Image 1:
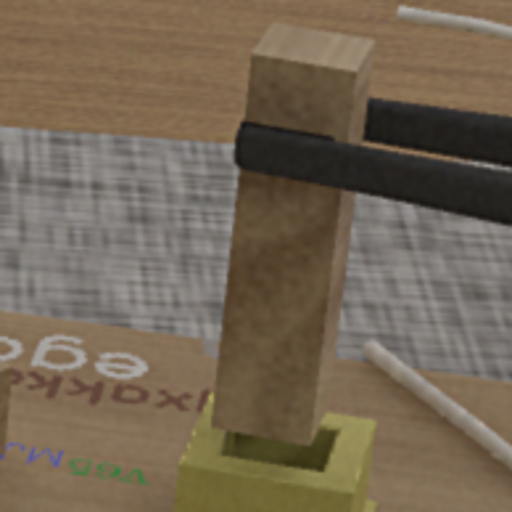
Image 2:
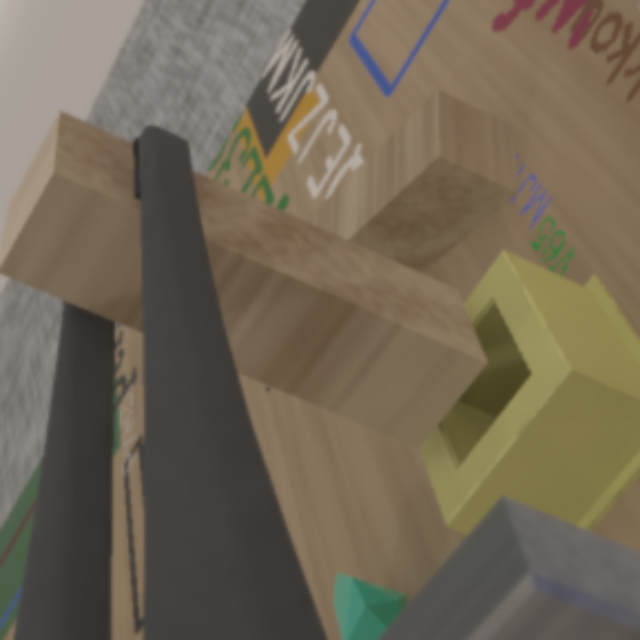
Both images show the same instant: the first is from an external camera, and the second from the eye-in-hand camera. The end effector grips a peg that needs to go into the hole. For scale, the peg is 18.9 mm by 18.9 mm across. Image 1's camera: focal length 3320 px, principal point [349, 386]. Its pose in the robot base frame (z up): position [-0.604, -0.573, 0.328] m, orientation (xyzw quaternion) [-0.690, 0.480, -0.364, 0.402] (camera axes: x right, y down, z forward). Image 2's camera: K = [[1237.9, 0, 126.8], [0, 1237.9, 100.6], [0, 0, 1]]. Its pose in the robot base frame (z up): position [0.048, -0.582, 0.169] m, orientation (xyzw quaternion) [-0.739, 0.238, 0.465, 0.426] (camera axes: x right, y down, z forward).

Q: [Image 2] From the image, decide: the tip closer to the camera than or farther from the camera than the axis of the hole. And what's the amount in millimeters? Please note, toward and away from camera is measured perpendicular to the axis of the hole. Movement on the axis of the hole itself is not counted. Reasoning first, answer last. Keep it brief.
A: Image 2: tip at [438, 367], hole at [474, 381]
Image 1: tip at [270, 416], hole at [280, 440]
Let g be the gap along the axis, d the offset away from image 2's camera, and s the offset downward in image 2
s ≈ 0.3 mm
In image 2 it looks 5.9 mm out along the axis: 0.86 g + 0.51 d = 5.9
In image 1 it looks -2.3 mm across the axis (right is positive): -0.93 d + 0.36 s = -2.3
Solving: g = 5.3 mm, d = 2.6 mm
Answer: 2.6 mm farther
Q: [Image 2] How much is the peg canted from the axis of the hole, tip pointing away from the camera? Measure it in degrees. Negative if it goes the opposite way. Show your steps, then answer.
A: Tip at [438, 367]
50 mm back along its center line: [164, 248]
If it were straight, that would be at [164, 248]
The difference has a component of 0.0 px closer to the camera
At about 1.83 px/mm, that's 0.0 / 1.83 = 0.0 mm
Its back end leans asin(0.0 / 50) = 0° that way
Answer: 0
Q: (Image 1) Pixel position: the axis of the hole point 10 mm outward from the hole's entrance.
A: [285, 392]
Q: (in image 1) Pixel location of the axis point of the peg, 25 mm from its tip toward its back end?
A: [285, 293]
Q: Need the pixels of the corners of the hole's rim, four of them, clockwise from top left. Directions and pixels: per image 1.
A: [237, 411], [338, 428], [323, 471], [220, 453]
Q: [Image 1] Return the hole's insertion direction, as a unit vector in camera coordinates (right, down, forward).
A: [-0.12, 0.90, 0.41]
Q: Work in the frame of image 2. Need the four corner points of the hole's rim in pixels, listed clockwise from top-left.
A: [491, 300], [529, 373], [457, 466], [426, 387]
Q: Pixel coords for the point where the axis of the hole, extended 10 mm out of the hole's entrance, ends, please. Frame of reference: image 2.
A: [422, 358]
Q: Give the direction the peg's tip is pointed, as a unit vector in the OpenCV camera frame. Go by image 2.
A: [0.89, 0.41, 0.21]
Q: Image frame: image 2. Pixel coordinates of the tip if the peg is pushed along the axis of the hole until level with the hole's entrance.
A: [466, 379]
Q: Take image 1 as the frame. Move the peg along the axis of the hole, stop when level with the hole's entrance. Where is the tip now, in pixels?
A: [267, 441]
